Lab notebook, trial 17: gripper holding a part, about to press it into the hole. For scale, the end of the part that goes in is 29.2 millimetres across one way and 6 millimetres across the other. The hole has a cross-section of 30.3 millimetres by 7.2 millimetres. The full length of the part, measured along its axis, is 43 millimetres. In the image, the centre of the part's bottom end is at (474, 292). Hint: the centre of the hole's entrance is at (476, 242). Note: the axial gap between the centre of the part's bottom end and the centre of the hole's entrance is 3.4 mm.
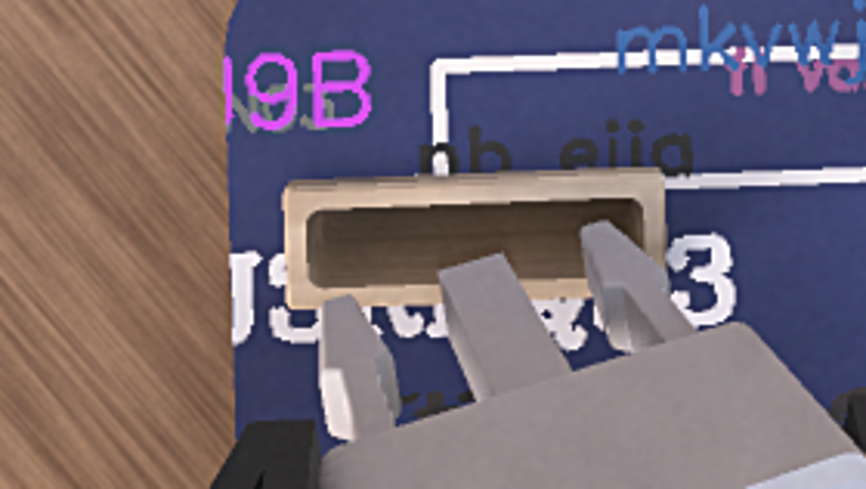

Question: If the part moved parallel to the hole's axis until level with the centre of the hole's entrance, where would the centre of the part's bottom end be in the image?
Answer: (474, 275)
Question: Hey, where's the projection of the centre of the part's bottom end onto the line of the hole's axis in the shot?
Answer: (475, 259)
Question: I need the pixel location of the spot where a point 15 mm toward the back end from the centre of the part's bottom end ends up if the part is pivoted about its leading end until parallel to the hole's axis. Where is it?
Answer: (470, 381)
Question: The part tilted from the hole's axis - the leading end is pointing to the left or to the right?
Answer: Left
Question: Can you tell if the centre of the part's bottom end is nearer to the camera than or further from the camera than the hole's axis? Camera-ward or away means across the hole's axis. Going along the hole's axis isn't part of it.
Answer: Further
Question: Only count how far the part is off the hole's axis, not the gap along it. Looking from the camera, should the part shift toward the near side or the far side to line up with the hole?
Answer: Near side
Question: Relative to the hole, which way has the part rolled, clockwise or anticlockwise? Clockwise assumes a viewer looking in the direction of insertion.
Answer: Anticlockwise
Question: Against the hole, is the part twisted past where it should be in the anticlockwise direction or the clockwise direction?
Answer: anticlockwise
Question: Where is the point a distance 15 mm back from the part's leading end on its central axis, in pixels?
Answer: (518, 377)
